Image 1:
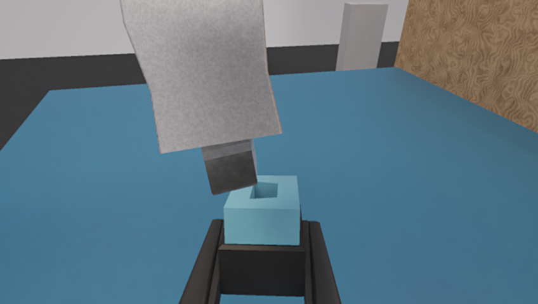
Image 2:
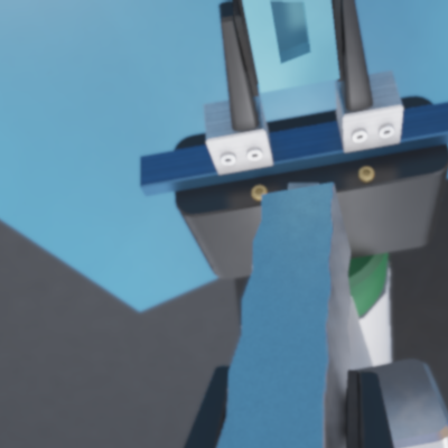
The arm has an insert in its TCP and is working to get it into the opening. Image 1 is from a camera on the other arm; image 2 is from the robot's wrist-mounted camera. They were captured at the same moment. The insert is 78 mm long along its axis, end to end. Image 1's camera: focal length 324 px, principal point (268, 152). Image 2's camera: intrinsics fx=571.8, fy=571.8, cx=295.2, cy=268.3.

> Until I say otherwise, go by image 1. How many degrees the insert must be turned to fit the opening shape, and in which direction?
5° clockwise
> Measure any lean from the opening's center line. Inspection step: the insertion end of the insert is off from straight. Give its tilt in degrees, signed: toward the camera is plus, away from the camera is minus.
-3°
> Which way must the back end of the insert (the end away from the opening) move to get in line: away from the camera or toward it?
Away from the camera
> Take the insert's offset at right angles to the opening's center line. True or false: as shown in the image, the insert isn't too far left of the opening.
False
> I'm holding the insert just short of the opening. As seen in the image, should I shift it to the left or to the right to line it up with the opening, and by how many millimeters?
To the right, 5.6 mm
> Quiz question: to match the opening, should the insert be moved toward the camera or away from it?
Away from it
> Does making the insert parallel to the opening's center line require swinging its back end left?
No
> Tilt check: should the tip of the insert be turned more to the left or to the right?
left
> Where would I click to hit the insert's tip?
(237, 176)
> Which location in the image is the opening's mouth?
(264, 189)
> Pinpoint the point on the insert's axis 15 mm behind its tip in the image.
(218, 84)
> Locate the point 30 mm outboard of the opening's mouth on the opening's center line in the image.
(264, 79)
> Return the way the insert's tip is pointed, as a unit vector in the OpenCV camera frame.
[0.16, 0.94, 0.31]
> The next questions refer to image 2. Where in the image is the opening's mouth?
(291, 30)
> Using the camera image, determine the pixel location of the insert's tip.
(309, 202)
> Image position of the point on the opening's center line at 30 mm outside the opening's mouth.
(303, 77)
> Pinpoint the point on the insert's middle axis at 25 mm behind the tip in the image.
(303, 275)
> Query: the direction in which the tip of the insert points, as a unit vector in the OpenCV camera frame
[0.07, -0.68, 0.73]
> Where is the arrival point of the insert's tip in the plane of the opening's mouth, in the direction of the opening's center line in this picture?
(303, 170)
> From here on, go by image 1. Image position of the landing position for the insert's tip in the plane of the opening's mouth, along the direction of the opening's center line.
(239, 260)
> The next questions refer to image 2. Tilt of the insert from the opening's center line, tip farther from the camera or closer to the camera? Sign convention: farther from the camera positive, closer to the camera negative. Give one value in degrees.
-4
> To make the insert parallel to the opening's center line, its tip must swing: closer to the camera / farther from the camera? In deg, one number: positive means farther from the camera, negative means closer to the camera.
4
